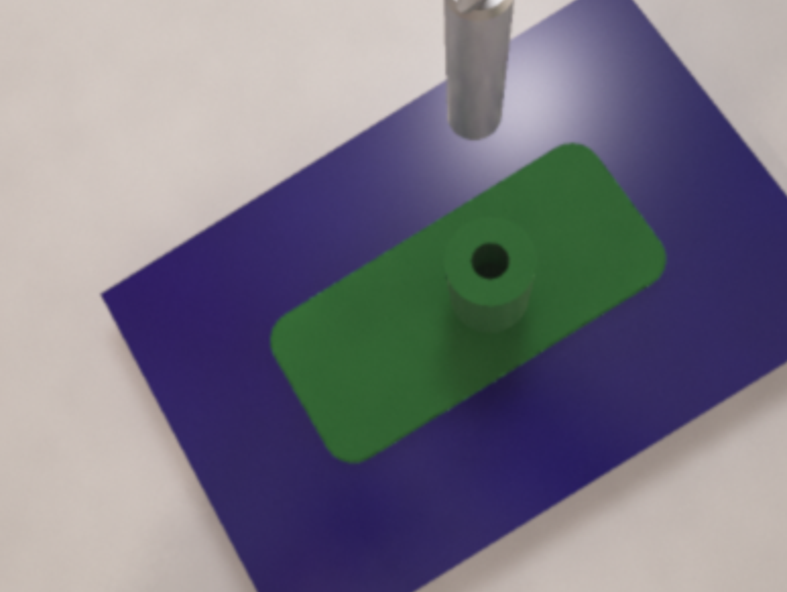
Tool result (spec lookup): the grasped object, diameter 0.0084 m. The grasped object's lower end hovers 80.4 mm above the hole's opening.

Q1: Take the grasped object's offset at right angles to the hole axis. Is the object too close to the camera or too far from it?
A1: Too far
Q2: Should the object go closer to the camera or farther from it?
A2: Closer
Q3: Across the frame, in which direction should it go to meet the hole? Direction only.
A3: right
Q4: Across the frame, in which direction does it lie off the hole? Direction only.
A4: left
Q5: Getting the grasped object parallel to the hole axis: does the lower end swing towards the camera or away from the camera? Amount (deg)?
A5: Away, 1°
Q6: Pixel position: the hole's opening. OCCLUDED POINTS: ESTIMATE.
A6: (490, 260)
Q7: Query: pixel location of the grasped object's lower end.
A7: (474, 117)
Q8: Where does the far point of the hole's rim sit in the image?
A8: (490, 242)
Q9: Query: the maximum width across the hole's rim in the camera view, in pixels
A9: 38 px
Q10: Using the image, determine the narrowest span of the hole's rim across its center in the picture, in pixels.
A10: 37 px
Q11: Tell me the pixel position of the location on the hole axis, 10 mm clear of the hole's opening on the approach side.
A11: (490, 249)
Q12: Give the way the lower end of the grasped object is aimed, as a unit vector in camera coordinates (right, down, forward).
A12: [0.10, 0.21, 0.97]
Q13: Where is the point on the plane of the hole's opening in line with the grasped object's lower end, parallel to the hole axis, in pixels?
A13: (478, 254)
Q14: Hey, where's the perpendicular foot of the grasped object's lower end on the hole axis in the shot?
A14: (493, 126)
